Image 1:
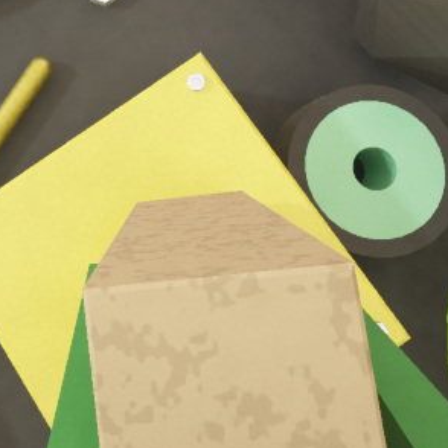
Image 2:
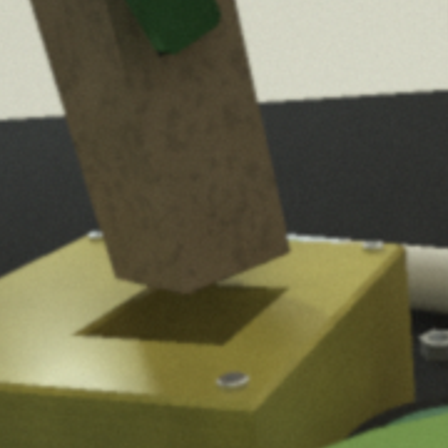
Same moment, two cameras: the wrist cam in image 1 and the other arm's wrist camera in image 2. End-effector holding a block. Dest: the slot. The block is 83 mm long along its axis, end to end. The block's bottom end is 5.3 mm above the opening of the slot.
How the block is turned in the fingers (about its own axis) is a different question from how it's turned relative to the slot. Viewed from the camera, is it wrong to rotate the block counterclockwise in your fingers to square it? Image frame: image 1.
Yes

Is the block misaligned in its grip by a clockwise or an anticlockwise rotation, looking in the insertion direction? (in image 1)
Anticlockwise

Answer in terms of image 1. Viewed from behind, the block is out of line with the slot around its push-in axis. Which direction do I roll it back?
Counterclockwise

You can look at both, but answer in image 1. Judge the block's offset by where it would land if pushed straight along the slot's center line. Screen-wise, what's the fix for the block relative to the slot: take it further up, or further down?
Take it further down on the screen.

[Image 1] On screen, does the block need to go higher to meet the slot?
No

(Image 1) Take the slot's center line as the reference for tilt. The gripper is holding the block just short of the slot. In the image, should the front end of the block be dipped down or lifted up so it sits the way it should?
down

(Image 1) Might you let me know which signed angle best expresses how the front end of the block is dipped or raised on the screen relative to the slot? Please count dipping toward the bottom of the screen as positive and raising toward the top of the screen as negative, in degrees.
-4°

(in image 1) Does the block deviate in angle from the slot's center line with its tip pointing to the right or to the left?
Right

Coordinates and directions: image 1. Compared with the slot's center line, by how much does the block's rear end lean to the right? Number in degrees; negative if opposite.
-4
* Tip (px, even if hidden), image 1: [196, 249]
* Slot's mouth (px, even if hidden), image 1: [216, 279]
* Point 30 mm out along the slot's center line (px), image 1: [241, 305]
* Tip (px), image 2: [203, 267]
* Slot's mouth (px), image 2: [186, 310]
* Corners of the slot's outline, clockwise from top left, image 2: [78, 334], [157, 282], [284, 289], [220, 343]
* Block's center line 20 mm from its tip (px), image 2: [174, 157]
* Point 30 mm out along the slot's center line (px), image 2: [157, 138]
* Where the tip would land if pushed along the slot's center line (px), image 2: [207, 294]
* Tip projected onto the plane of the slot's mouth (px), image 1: [193, 247]

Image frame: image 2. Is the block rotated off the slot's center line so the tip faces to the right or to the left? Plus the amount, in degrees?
5° right
